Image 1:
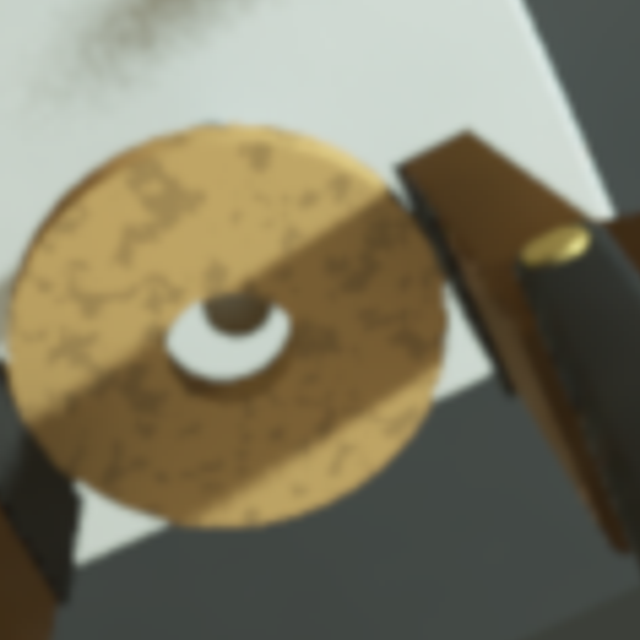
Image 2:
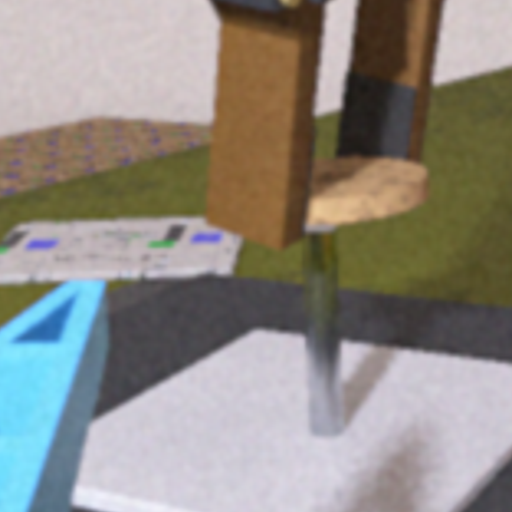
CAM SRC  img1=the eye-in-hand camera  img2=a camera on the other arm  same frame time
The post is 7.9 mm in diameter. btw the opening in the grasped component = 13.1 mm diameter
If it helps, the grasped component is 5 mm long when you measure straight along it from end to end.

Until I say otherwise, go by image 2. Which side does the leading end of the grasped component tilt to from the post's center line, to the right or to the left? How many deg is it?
1° right
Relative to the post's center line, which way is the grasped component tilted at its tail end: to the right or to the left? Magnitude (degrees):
1° left
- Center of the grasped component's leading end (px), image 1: (226, 323)
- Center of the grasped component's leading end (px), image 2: (327, 200)
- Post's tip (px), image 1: (237, 307)
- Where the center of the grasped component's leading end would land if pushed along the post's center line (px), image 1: (222, 297)
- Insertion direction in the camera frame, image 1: [-0.07, -0.44, 0.89]
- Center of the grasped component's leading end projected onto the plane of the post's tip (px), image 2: (328, 227)
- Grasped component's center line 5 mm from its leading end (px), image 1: (230, 348)
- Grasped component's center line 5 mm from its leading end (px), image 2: (325, 178)
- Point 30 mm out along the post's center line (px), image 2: (312, 94)
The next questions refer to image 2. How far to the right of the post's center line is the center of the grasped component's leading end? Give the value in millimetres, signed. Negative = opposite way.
2.2
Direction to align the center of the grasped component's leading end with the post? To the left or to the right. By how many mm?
2.2 mm left
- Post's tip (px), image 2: (318, 227)
